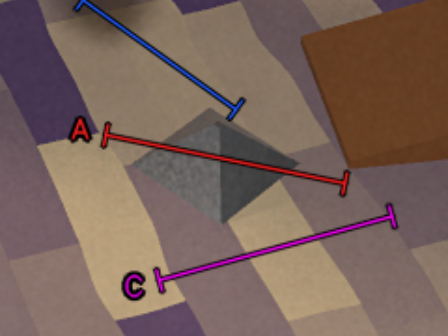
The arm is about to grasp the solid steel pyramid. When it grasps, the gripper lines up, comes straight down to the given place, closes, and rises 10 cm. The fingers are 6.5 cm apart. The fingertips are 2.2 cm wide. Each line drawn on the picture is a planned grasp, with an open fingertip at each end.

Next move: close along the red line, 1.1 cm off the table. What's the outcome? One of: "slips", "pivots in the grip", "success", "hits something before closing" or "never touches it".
slips
